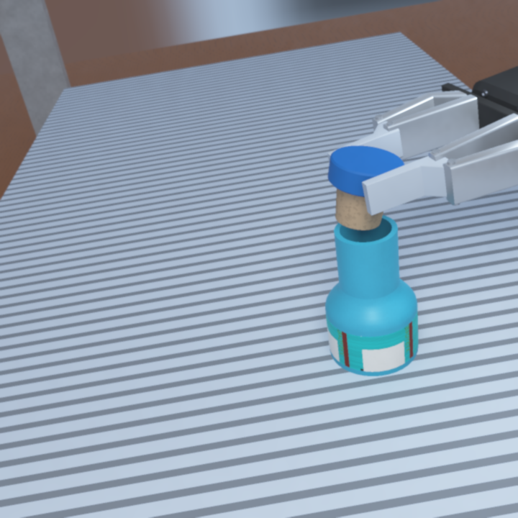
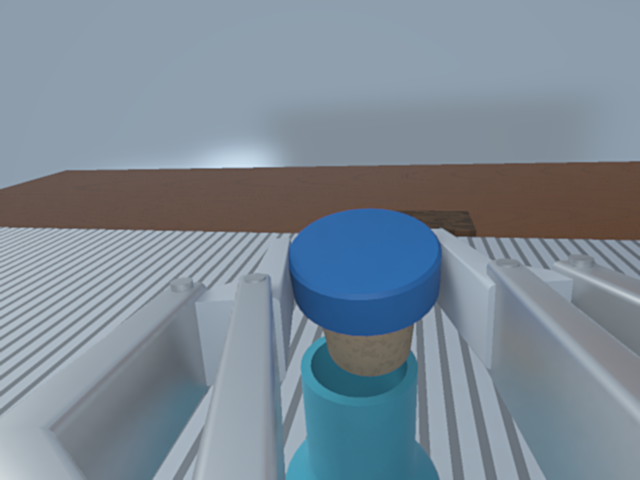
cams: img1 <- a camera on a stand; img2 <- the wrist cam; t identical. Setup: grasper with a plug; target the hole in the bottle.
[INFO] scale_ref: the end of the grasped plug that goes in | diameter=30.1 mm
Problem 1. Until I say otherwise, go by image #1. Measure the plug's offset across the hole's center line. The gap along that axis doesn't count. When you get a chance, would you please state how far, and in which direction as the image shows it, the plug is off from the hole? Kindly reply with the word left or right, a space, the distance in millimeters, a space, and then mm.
left 4 mm
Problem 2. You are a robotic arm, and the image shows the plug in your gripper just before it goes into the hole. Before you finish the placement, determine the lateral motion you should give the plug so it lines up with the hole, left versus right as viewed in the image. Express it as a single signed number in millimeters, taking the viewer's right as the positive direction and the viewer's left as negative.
+4 mm
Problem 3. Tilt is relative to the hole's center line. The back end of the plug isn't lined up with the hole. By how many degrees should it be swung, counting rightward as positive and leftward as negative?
-12°
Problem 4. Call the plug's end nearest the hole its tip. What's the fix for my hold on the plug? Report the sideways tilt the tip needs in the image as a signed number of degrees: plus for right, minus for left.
12°
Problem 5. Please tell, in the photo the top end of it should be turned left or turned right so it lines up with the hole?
left
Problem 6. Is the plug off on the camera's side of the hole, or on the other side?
the other side
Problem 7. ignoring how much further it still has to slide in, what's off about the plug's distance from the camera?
it's too far
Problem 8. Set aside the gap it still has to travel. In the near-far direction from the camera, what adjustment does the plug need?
Move it nearer the camera.
